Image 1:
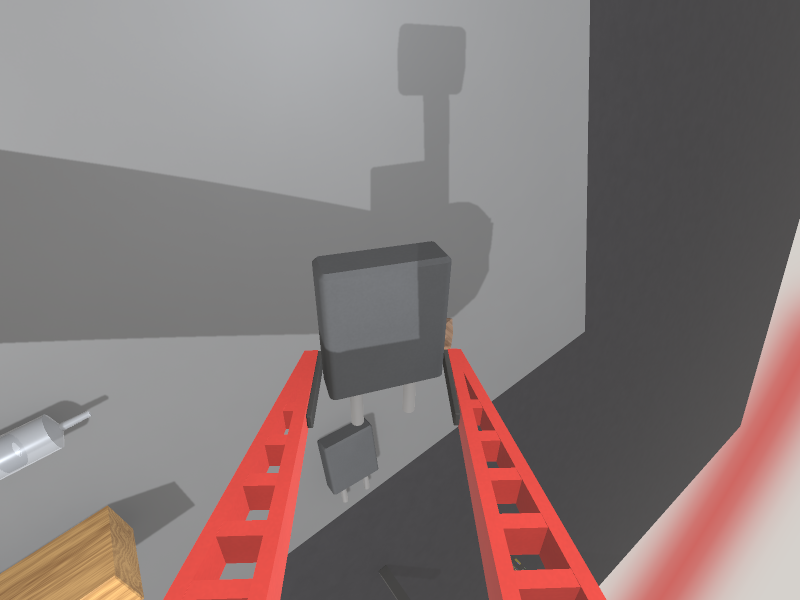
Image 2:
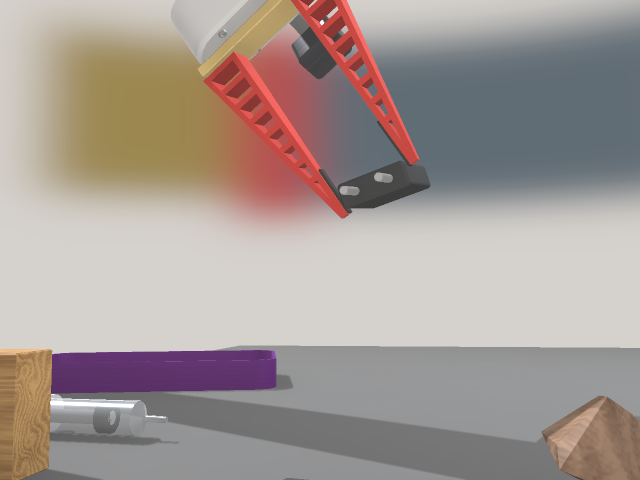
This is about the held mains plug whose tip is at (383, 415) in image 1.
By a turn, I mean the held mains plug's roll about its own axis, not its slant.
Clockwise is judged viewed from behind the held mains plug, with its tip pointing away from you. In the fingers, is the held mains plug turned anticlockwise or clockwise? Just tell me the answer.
anticlockwise
